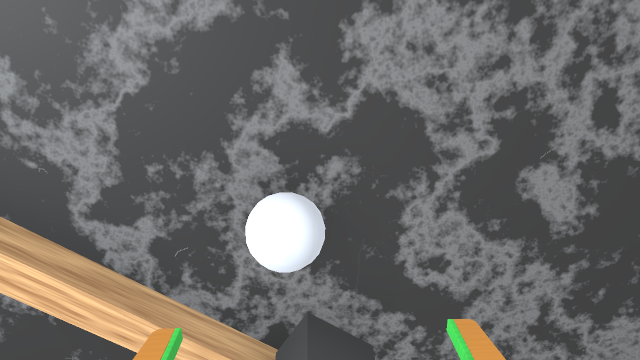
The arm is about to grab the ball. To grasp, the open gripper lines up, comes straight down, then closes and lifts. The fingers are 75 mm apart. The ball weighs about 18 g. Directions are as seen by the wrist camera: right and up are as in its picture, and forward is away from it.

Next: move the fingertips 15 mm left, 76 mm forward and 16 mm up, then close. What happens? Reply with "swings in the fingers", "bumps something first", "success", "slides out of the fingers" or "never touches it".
success

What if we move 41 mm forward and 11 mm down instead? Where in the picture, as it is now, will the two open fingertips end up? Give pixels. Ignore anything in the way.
(220, 318) and (412, 312)

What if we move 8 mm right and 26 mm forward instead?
(232, 302) and (445, 296)

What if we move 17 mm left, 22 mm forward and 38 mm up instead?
(155, 195) and (374, 189)

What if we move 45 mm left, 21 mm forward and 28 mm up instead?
(71, 224) and (293, 218)

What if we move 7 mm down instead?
(182, 358) and (446, 349)

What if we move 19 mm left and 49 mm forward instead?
(180, 284) and (362, 279)

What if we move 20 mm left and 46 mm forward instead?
(173, 287) and (359, 281)
